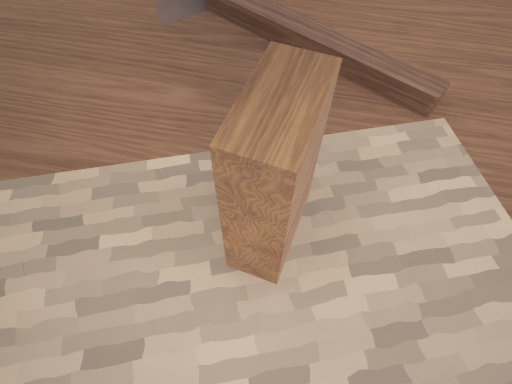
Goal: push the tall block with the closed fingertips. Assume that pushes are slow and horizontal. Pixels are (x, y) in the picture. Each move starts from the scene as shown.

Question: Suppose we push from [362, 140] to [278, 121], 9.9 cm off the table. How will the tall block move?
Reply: It starts to tip over.

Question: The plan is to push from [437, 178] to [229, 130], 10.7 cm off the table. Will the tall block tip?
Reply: Yes.
